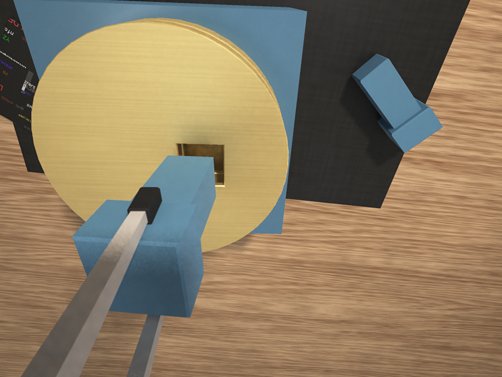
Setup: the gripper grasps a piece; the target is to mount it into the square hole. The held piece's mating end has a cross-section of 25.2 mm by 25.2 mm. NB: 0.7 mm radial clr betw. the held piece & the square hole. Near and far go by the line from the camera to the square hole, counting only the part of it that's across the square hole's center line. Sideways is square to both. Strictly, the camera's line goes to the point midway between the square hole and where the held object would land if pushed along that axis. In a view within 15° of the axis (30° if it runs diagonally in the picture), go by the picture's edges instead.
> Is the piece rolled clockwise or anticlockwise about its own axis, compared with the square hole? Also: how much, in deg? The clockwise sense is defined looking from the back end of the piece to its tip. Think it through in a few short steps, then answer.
Across its tip, its midline runs from [172, 175] to [213, 177]
Matched to the square hole, that would run from [172, 174] to [213, 177]
So it's rolled about 2° anticlockwise
Answer: 2° anticlockwise
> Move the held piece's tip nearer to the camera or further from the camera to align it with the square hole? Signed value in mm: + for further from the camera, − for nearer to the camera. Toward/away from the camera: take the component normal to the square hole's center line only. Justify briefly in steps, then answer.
Tip at [193, 176], square hole at [200, 165]
Gap along the axis ≈ 7.6 mm
Pushed straight in, it lands at [195, 169]
Its miss has a component of 5.4 px further from the camera
Scale that way ≈ 1.49 px/mm
Offset = 5.4 / 1.49 = 3.6 mm
Answer: -3.6
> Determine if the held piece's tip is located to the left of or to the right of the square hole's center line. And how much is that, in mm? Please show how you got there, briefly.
Tip at [193, 176], square hole at [200, 165]
Gap along the axis ≈ 7.6 mm
Pushed straight in, it lands at [195, 169]
Its miss has a component of 4.4 px to the left
Scale that way ≈ 1.74 px/mm
Offset = 4.4 / 1.74 = 2.5 mm
Answer: 2.5 mm left
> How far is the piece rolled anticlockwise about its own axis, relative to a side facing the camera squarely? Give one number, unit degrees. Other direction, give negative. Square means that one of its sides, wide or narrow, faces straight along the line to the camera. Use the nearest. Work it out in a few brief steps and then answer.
Across its tip, its midline runs from [172, 175] to [213, 177]
Square to the camera, that would run from [174, 165] to [211, 186]
So it's rolled about 30° anticlockwise
Answer: 30
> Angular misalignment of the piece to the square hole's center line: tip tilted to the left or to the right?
Right
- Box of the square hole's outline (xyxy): [175, 144, 224, 185]
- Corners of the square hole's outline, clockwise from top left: [175, 144], [223, 145], [224, 185], [180, 184]
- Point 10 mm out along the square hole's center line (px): [198, 174]
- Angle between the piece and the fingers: 6°
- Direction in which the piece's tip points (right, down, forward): [0.09, -0.50, 0.86]
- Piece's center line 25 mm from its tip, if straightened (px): [184, 201]
